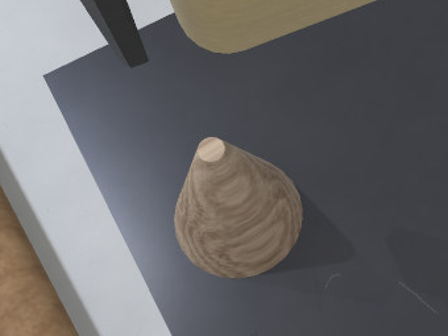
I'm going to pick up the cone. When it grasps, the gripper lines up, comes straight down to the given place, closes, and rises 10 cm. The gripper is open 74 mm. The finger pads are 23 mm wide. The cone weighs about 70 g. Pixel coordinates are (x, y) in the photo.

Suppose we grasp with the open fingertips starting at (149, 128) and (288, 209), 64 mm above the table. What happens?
It's held firmly, and lifts cleanly.
